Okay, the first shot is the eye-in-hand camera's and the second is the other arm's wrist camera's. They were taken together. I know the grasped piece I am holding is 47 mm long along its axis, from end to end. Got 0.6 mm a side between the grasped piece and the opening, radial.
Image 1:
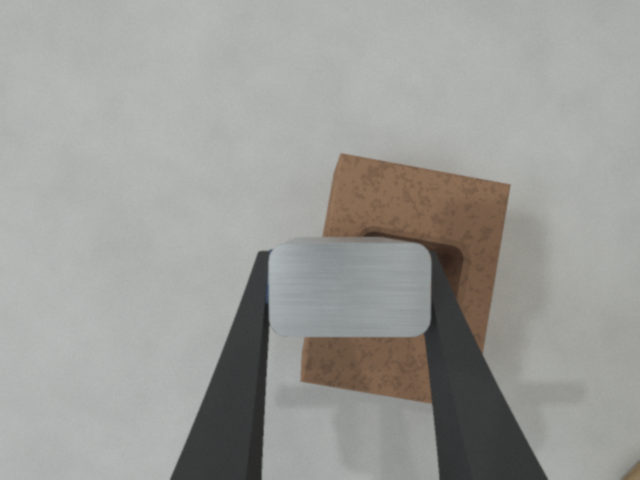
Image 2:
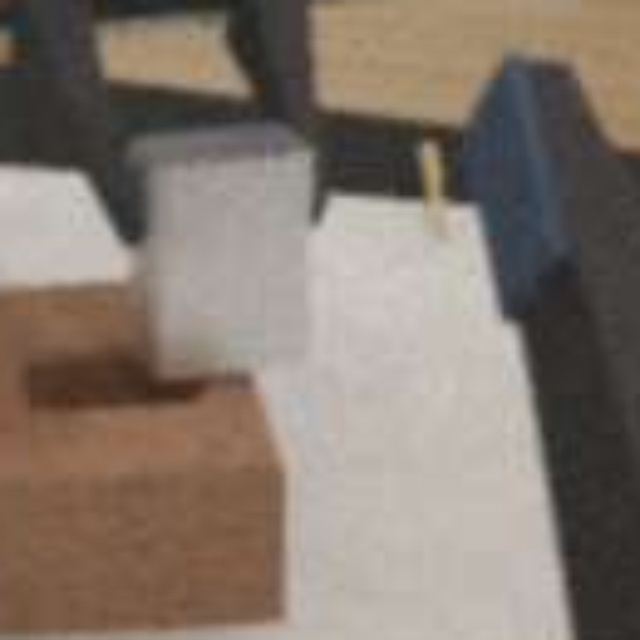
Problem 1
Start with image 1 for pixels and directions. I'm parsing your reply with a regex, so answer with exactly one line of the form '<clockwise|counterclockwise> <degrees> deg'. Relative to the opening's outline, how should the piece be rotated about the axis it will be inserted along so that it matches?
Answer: clockwise 10 deg
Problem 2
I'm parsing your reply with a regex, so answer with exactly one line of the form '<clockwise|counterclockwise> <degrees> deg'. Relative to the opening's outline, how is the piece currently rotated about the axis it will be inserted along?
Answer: counterclockwise 10 deg
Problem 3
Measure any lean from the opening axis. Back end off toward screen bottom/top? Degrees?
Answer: Toward screen bottom, 3°
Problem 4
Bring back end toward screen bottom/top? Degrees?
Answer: Toward screen top, 3°
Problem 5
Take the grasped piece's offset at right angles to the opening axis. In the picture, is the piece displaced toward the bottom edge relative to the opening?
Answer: No
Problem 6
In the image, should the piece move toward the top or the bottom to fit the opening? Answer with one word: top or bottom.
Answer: bottom
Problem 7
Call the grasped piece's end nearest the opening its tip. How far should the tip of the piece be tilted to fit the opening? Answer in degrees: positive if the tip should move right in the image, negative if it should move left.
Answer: -2°
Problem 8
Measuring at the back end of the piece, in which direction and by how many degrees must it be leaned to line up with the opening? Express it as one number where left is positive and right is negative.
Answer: -2°
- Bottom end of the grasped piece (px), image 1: (339, 268)
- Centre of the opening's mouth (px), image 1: (410, 269)
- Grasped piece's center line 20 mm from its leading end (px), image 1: (342, 275)
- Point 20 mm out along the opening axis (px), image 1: (427, 273)
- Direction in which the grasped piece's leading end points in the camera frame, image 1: [0.00, -0.03, 1.00]
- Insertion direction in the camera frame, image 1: [-0.03, 0.02, 1.00]
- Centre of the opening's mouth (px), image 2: (110, 375)
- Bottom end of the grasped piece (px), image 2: (219, 350)
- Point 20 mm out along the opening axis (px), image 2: (106, 292)
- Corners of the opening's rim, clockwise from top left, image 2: (23, 354), (187, 344), (202, 398), (28, 408)
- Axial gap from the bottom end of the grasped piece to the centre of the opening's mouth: 2 mm
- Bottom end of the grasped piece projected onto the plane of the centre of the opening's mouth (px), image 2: (220, 360)
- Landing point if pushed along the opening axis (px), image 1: (338, 267)
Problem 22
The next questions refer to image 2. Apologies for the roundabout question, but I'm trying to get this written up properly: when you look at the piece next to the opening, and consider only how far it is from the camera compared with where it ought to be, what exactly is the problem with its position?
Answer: It's too far from the camera
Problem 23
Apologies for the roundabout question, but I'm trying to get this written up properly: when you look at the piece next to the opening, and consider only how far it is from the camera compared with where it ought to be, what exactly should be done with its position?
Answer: Move it closer to the camera
